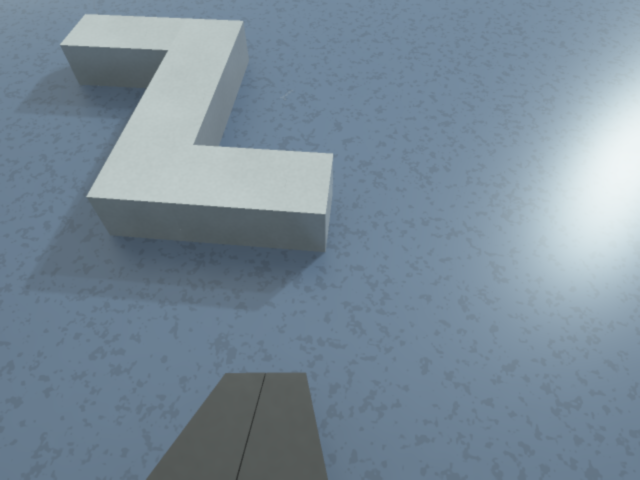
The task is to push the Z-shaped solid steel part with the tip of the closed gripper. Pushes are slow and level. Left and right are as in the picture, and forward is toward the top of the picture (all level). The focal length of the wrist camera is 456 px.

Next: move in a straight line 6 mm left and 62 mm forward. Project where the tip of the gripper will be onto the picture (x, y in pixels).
(259, 154)

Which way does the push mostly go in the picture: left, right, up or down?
up

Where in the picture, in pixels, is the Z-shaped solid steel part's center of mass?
(185, 113)

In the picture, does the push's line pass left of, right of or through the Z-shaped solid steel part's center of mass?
Right of it

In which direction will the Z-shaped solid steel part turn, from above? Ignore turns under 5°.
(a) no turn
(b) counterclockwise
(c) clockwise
b

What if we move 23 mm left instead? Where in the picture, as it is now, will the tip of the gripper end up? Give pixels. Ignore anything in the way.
(140, 393)
